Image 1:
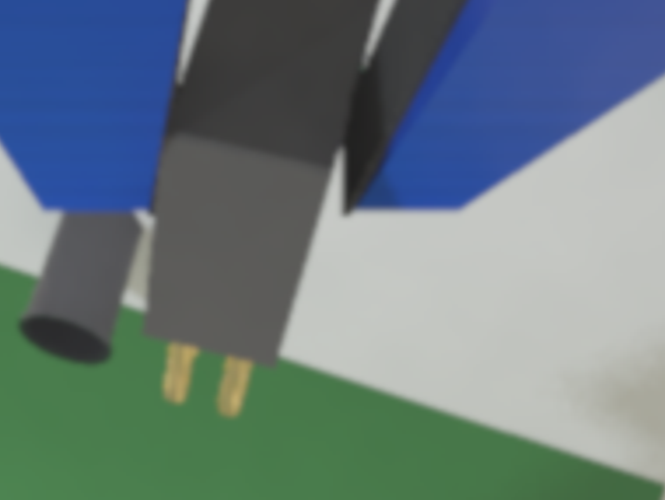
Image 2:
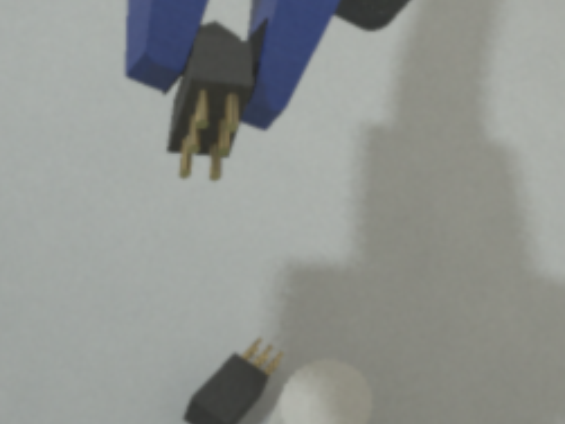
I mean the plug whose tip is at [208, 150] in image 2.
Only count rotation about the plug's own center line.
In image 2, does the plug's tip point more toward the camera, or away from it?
toward
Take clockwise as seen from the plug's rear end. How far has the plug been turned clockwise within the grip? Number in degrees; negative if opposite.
16
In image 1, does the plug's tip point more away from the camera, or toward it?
away
